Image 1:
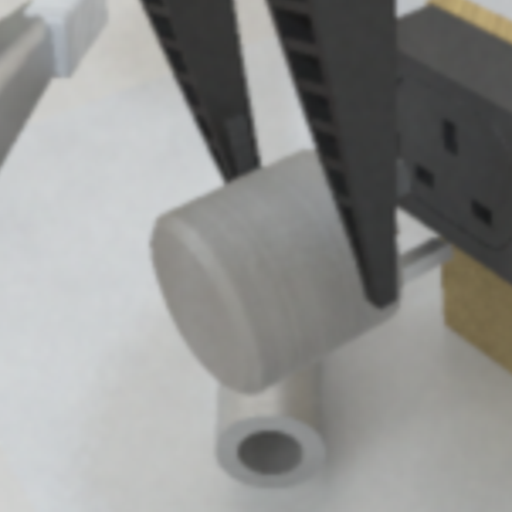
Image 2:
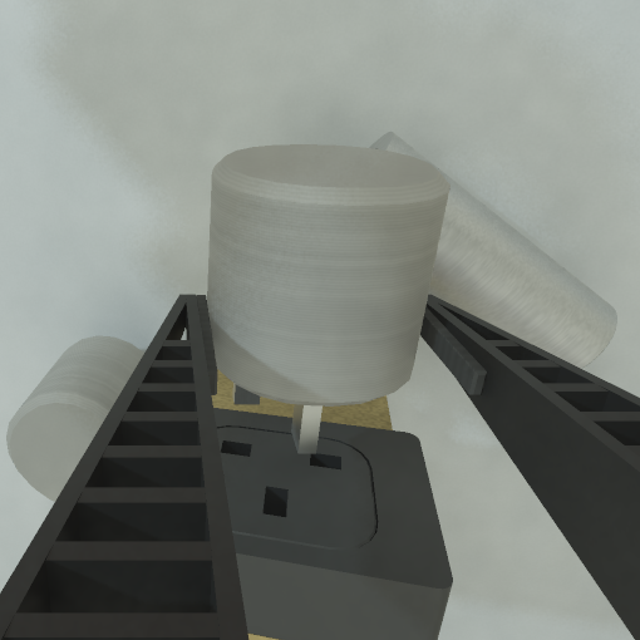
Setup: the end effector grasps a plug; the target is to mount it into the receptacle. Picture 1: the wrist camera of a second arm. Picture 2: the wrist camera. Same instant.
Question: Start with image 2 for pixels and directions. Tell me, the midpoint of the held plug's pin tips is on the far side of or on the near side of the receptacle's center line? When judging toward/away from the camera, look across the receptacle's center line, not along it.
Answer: far side

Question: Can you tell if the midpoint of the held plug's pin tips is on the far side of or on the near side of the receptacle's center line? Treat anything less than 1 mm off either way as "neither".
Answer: far side

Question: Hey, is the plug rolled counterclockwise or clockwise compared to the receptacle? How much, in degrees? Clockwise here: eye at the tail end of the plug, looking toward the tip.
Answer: 13° counterclockwise

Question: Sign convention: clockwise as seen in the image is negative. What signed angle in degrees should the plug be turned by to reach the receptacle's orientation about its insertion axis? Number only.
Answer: -13
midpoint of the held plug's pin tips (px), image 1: [410, 200]
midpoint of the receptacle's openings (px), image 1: [451, 162]
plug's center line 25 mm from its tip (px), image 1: [328, 242]
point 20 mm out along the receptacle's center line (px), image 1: [387, 195]
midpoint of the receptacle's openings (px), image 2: [277, 479]
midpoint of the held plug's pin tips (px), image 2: [296, 424]
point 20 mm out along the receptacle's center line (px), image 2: [284, 407]
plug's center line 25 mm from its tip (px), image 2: [307, 330]
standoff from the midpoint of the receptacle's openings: 10.8 mm
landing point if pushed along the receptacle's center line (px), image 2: [292, 461]
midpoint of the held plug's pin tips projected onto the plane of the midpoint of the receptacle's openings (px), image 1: [444, 183]

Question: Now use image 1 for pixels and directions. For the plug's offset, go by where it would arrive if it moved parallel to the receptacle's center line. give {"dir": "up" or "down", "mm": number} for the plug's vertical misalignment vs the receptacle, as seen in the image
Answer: {"dir": "down", "mm": 3.6}

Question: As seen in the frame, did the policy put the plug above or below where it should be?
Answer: Below
